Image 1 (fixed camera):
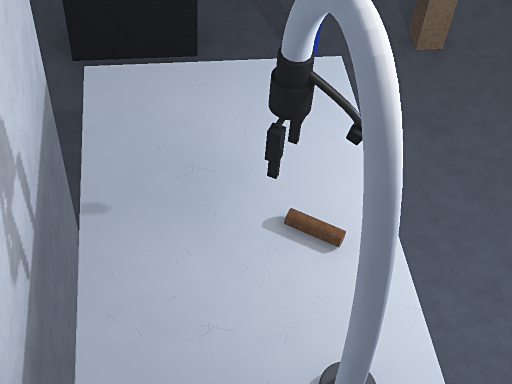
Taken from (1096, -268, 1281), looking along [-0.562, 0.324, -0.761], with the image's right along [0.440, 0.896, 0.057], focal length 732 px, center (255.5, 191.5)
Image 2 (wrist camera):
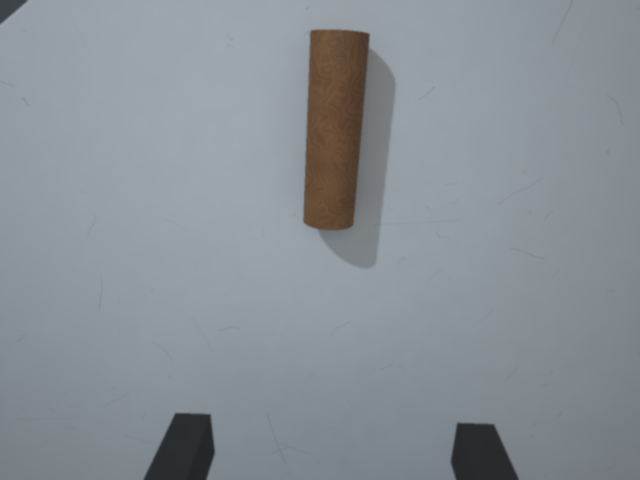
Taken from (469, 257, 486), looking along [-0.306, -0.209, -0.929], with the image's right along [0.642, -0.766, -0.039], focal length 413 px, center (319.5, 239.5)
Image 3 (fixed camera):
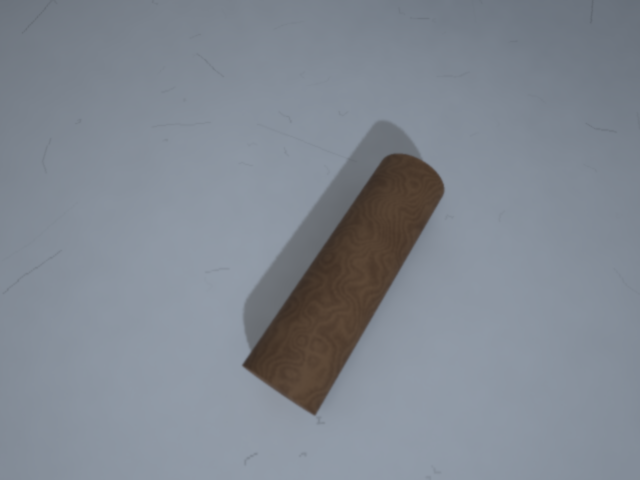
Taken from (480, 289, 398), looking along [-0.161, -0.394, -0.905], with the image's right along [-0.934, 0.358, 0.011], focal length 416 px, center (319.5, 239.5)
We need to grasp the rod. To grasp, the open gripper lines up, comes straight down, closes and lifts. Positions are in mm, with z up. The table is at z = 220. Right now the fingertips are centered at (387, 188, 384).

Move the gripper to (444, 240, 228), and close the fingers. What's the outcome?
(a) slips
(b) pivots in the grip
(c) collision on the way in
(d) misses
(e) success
e
